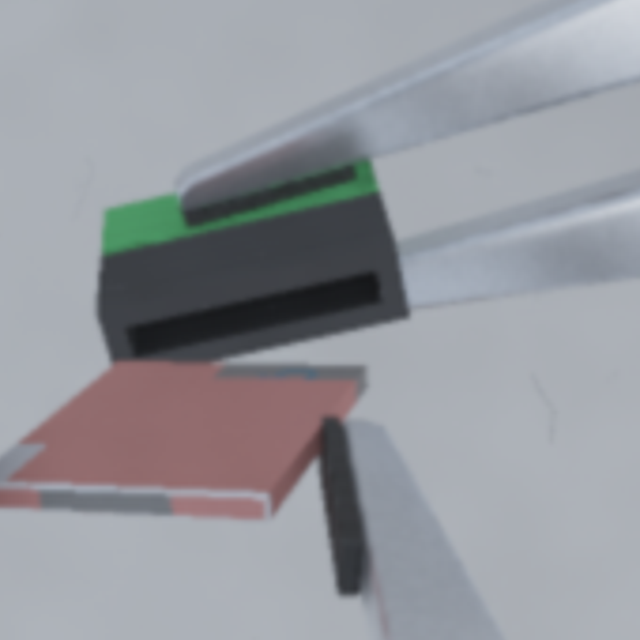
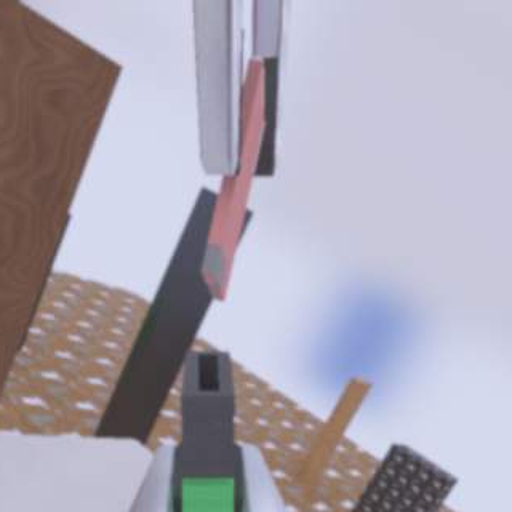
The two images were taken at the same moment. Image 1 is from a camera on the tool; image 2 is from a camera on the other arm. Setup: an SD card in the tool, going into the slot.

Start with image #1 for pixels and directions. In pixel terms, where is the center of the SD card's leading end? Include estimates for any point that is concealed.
[240, 373]
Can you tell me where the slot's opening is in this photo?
[253, 314]
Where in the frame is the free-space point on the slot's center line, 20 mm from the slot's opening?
[263, 412]
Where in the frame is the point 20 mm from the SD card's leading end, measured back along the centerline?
[167, 447]
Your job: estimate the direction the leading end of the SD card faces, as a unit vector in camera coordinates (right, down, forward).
[0.32, -0.34, 0.88]
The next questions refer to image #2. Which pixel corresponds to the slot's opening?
[208, 370]
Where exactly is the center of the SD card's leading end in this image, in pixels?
[213, 289]
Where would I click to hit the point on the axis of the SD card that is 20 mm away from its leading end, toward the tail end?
[241, 168]
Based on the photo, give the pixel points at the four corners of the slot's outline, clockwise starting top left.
[198, 354], [217, 354], [219, 391], [196, 391]
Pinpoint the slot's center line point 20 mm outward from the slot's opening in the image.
[208, 250]
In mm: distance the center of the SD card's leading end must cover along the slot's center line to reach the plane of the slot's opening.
13.6 mm
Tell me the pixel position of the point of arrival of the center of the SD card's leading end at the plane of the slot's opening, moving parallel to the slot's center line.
[213, 368]
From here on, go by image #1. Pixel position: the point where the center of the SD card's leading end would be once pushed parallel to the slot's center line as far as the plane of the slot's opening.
[234, 309]
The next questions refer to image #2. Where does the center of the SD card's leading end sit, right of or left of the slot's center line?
right
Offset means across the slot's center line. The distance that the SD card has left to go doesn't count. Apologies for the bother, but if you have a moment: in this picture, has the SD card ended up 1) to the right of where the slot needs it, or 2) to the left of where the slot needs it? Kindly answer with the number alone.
1
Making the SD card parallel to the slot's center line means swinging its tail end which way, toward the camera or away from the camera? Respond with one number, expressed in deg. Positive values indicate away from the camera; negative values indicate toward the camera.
-17.2
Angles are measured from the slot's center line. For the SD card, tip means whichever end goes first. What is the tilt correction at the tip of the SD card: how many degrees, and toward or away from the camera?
17.2° away from the camera
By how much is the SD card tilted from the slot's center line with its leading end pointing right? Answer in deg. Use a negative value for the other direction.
-12.9
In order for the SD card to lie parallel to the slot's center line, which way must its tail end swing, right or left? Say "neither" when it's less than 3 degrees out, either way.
left
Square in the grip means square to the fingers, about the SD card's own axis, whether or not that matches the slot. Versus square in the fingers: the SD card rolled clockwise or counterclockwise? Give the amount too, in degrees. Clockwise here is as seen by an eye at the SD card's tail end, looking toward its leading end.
6.7 degrees counterclockwise
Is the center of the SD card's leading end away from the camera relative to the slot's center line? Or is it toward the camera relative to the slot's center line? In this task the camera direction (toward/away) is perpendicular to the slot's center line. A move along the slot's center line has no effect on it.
away
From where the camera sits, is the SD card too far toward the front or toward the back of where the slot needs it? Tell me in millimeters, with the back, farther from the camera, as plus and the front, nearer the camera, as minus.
+1.7 mm
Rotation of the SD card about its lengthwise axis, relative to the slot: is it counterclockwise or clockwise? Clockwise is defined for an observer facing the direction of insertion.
clockwise
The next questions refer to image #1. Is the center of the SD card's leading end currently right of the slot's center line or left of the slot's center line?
left
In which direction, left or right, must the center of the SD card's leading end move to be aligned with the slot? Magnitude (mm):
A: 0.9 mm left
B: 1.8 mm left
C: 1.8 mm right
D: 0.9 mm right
C
